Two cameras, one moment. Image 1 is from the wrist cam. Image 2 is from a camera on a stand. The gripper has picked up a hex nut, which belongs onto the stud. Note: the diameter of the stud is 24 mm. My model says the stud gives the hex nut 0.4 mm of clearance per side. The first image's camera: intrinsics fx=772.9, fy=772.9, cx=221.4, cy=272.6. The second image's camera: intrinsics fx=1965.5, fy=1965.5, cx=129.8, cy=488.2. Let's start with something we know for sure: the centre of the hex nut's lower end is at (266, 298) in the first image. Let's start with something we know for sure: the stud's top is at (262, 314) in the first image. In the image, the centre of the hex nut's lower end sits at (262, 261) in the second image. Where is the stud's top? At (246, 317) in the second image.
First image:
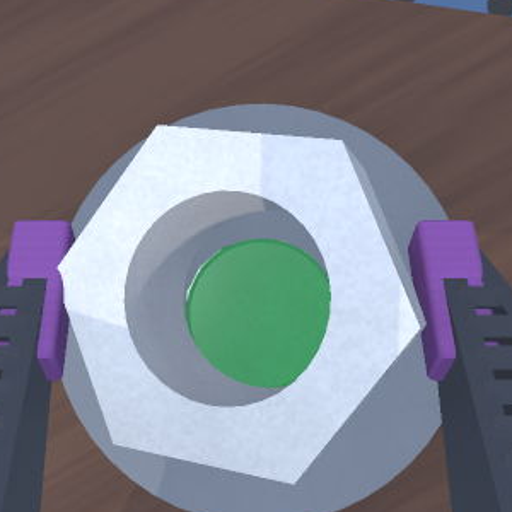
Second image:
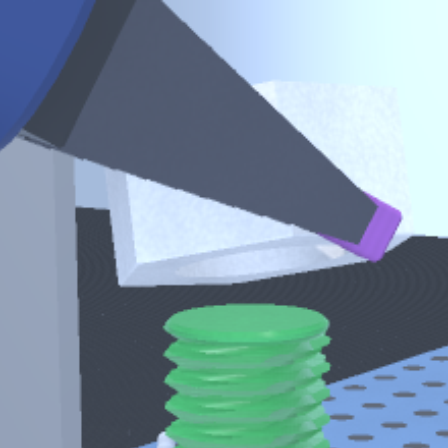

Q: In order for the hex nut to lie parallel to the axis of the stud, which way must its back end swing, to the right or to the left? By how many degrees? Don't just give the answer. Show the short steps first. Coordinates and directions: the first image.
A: Leading end at (266, 298)
20 mm back along its center line: (224, 298)
If it were straight, that would be at (276, 295)
The difference has a component of 52.4 px to the left
At about 8.71 px/mm, that's 52.4 / 8.71 = 6.0 mm
Its back end leans asin(6.0 / 20) = 17° that way, so its leading end points to the right
=> right, 17 deg

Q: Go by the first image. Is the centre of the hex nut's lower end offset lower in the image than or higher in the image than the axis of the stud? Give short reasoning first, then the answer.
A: Leading end at (266, 298), stud at (262, 314)
Gap along the axis ≈ 7.8 mm
Pushed straight on, it lands at (263, 299)
Its miss has a component of 14.9 px toward the top of the picture
Scale that way ≈ 6.67 px/mm
Offset = 14.9 / 6.67 = 2.2 mm
=> higher

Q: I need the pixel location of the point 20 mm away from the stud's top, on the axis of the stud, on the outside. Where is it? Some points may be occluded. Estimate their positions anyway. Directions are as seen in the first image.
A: (270, 314)

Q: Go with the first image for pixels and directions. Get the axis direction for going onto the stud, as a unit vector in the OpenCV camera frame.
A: [0.00, 0.05, 1.00]

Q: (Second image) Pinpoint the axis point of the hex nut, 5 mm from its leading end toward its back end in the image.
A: (257, 226)

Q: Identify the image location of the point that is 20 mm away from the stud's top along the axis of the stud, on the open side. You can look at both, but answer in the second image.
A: (246, 175)

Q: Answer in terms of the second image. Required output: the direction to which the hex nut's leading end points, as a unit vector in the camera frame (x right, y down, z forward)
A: [0.12, 0.99, -0.02]

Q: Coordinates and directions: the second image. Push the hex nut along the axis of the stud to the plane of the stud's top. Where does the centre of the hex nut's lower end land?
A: (262, 316)

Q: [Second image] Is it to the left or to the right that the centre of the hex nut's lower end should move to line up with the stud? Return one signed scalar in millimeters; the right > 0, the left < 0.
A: -2.2

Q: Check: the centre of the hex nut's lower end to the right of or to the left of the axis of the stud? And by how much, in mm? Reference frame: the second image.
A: right, 2.2 mm
